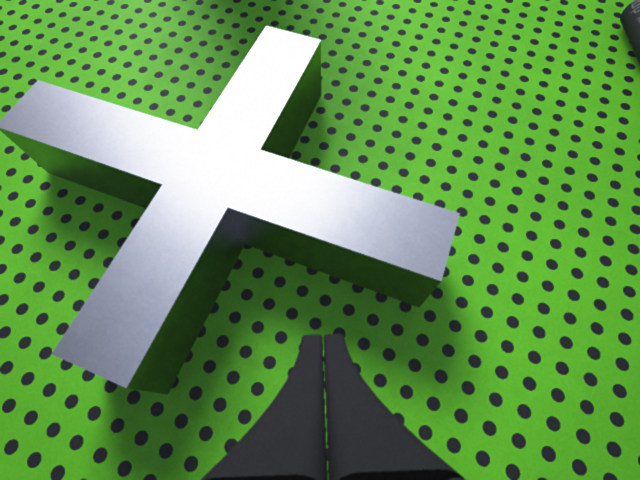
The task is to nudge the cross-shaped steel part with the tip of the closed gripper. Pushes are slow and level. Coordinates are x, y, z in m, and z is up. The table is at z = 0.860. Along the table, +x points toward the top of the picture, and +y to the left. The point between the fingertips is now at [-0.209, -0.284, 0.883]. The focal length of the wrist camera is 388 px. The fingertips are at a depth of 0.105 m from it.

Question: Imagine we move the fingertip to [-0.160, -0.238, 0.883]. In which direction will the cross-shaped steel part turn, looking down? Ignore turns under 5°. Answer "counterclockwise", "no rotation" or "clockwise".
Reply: clockwise

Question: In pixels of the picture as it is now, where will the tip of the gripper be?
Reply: [182, 202]

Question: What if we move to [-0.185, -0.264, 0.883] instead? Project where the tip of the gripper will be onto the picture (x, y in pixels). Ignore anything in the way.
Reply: [254, 273]

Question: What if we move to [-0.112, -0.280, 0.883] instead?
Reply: [310, 91]

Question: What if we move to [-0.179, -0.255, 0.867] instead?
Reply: [238, 272]

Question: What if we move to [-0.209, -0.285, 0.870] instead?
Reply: [326, 363]

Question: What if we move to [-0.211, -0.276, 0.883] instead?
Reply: [293, 366]
